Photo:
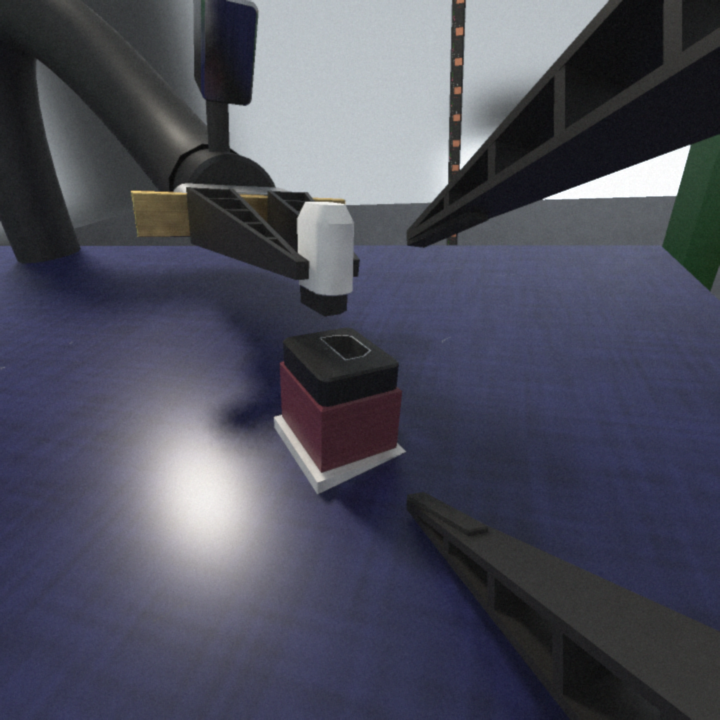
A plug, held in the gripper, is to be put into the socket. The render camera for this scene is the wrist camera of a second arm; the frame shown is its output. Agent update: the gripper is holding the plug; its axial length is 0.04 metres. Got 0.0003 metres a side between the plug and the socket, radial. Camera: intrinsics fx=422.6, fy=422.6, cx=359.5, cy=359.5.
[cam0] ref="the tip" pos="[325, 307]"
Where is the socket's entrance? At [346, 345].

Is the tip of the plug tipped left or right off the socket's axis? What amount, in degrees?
1° right
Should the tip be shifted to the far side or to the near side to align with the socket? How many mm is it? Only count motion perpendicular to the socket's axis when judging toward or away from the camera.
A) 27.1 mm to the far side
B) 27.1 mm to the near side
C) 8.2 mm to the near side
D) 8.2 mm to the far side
C
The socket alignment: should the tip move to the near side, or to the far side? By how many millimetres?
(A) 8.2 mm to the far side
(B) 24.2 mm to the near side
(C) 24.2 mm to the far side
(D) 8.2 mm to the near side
D
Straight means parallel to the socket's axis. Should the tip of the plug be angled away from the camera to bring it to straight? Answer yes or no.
yes
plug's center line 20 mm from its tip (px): [324, 257]
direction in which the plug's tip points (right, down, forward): [-0.03, 0.92, 0.39]
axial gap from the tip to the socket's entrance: 12.9 mm
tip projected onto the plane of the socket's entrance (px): [324, 337]
